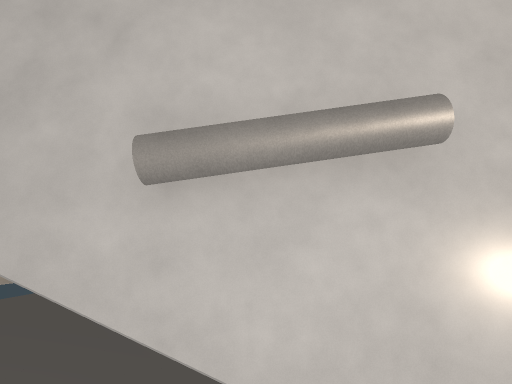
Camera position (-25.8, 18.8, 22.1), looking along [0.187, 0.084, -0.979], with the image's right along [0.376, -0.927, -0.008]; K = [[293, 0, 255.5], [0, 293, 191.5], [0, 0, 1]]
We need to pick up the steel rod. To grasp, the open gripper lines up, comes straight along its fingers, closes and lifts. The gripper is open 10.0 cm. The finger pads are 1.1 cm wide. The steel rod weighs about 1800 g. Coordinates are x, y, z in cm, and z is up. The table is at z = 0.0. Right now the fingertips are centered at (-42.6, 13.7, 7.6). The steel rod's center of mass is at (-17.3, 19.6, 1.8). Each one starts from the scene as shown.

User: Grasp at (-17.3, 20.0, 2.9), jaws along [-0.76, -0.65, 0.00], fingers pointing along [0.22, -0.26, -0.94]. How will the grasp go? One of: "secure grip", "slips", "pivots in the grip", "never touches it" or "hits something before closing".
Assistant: slips

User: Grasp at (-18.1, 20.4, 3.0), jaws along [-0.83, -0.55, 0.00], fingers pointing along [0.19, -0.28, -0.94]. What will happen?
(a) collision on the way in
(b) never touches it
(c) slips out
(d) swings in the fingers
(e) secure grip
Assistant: c
